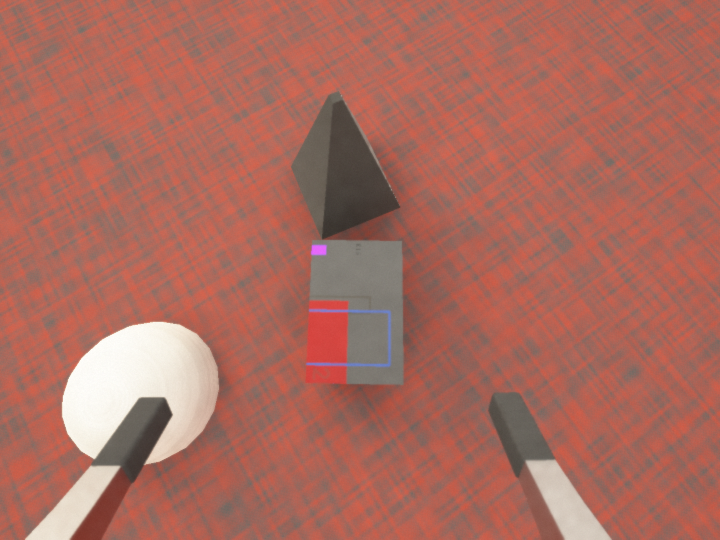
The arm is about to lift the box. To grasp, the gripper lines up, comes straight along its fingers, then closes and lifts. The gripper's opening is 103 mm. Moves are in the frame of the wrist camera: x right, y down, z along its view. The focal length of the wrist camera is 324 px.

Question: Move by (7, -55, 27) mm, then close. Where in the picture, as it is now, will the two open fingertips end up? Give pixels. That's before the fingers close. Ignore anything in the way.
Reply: (225, 243) and (478, 240)

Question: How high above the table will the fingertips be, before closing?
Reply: 56 mm

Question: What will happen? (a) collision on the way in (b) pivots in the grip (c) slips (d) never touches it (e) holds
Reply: d

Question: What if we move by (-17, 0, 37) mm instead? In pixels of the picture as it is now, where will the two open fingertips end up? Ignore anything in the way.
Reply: (179, 370) and (416, 367)

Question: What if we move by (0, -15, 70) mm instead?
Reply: (246, 323) and (437, 321)

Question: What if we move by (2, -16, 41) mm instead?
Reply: (228, 331) and (457, 328)

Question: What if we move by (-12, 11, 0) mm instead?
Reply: (132, 438) and (451, 434)

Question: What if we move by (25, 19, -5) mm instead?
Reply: (241, 475) and (577, 471)

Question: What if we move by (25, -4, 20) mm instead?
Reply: (265, 374) and (533, 370)

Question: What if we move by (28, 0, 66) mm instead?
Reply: (297, 353) and (492, 350)
